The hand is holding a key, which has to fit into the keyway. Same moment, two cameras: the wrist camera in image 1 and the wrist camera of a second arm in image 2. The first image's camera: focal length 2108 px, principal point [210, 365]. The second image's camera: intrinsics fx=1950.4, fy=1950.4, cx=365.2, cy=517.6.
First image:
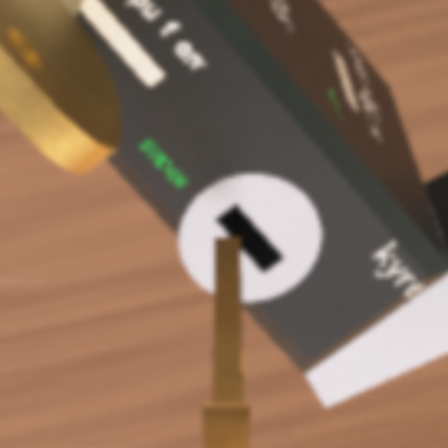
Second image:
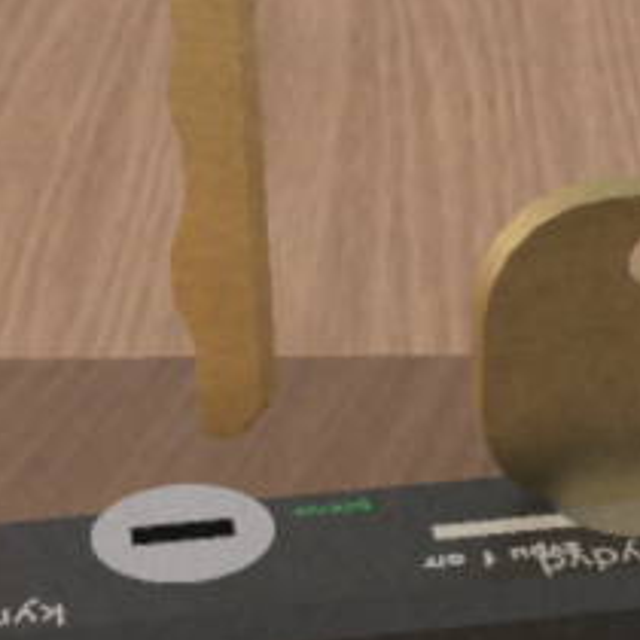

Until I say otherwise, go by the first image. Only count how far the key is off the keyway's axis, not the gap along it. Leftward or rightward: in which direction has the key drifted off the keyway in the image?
Leftward
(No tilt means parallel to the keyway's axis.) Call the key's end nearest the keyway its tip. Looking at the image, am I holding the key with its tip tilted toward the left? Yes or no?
No
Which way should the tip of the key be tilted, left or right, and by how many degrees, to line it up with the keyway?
Left, 5 degrees
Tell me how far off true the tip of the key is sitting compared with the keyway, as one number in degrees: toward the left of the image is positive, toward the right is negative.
-5°
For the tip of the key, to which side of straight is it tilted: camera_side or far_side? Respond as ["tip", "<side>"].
["tip", "camera_side"]
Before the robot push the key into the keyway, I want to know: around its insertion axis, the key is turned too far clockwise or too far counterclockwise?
Too far clockwise
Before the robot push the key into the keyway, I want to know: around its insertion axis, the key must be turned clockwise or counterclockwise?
Counterclockwise
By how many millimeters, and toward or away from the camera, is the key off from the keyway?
3 mm toward the camera.
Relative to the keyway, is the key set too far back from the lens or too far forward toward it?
Too far forward toward the lens, 3 mm.
